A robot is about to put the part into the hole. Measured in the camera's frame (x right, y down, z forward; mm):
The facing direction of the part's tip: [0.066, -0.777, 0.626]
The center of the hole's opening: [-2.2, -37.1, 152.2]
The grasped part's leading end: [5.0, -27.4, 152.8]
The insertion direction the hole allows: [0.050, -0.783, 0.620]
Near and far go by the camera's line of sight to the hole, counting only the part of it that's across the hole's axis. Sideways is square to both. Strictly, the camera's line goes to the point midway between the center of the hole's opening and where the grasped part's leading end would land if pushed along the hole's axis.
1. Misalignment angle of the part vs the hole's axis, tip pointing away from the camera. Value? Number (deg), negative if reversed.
0.4
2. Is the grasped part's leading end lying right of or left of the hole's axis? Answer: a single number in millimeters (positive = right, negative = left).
8
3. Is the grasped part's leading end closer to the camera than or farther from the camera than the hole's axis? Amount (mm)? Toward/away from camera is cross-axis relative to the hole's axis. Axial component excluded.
Farther, 6 mm
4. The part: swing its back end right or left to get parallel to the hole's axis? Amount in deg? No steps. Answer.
Right, 0.9 degrees
